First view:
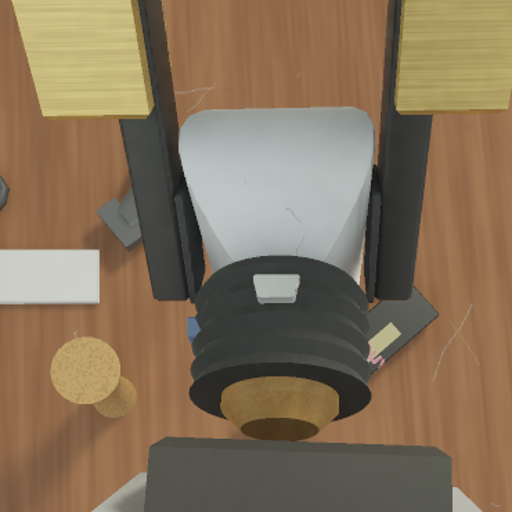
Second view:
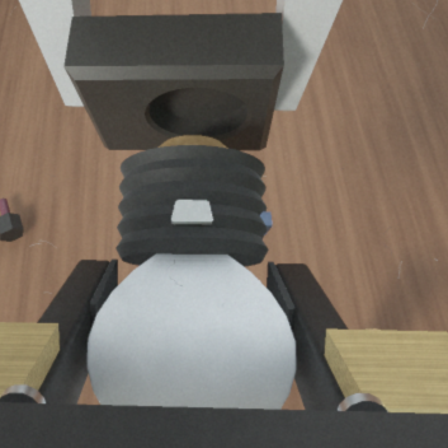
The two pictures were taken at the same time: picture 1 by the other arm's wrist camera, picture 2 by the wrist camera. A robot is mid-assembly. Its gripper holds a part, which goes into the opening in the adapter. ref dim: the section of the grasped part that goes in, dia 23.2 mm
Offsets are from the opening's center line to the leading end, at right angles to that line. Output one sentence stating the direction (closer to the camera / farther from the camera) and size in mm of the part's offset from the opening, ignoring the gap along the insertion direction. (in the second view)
The part is 3.9 mm farther from the camera.

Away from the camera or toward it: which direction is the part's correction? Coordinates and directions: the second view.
Toward the camera.

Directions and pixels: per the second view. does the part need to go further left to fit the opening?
no

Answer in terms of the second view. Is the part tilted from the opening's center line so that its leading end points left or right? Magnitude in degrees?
2 degrees left

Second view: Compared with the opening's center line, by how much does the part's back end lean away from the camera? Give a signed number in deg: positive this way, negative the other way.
5

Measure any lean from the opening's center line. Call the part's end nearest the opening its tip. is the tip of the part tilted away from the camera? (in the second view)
no
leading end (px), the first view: (279, 430)
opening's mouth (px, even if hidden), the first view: (271, 458)
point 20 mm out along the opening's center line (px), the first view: (275, 356)
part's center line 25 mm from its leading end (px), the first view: (281, 315)
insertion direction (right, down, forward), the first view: [-0.03, 0.97, -0.24]
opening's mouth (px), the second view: (197, 117)
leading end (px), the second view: (192, 147)
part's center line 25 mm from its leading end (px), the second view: (191, 245)
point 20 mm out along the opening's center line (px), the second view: (195, 192)
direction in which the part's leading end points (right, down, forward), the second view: [0.01, -0.96, 0.29]
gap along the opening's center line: 6.3 mm
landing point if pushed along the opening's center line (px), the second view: (193, 125)
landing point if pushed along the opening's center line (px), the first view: (278, 462)

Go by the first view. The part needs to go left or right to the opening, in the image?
Left
